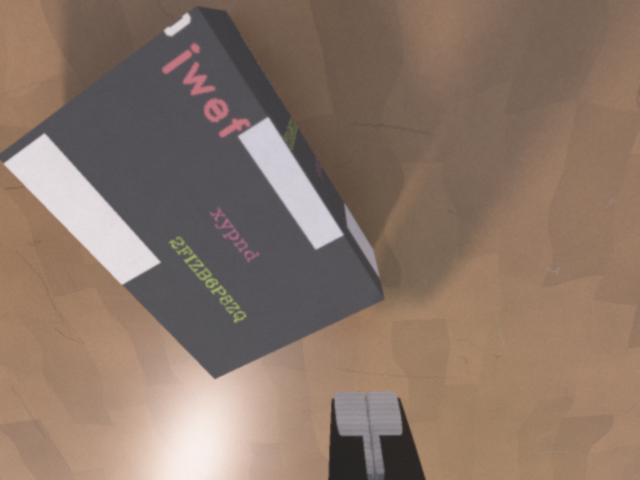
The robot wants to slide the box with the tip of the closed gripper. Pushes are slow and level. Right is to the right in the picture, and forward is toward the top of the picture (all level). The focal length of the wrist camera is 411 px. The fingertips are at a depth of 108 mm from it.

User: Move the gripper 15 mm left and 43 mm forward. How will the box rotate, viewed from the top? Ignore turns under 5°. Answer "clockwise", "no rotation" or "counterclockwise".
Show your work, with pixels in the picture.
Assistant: The push goes from [364, 405] to [305, 266].
In the picture, it goes mostly up.
The center of mass is at [219, 211]. Projected to the push's height, it's at [213, 223].
The push's line passes right of the center of mass.
Pushing up, right of the center of mass, turns it counterclockwise.
Answer: counterclockwise
